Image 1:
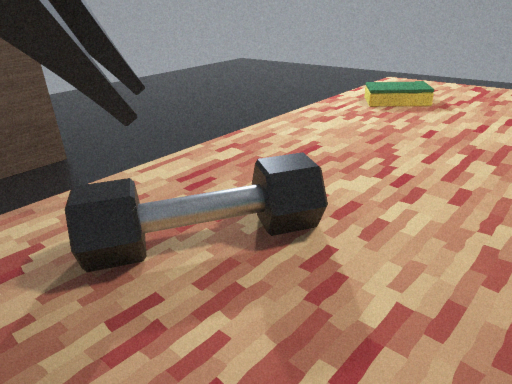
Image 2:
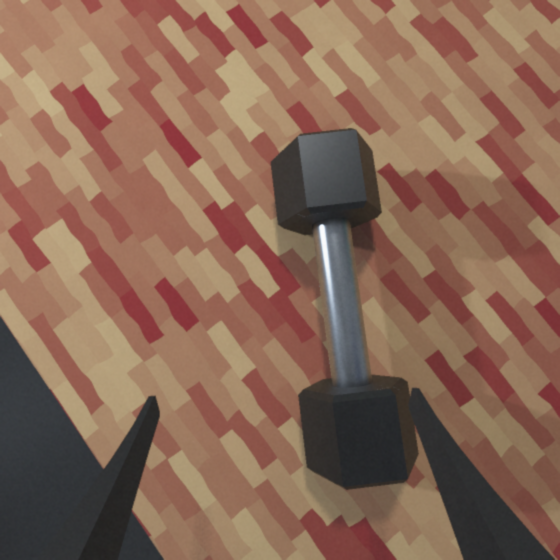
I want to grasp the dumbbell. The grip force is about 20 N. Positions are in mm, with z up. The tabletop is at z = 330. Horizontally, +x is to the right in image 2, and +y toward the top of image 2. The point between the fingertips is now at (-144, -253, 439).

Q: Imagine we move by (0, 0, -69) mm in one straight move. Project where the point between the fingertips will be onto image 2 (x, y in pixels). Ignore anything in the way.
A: (283, 373)

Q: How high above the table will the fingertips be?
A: 41 mm

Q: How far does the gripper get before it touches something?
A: About 55 mm

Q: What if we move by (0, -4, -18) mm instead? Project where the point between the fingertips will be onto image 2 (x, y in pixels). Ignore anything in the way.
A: (283, 399)

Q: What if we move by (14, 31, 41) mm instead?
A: (334, 317)
